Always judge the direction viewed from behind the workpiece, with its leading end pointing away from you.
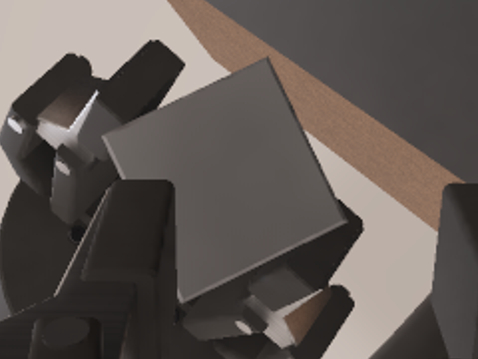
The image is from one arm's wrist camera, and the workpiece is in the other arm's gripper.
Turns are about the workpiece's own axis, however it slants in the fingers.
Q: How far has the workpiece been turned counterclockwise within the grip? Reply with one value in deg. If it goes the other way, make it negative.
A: 23
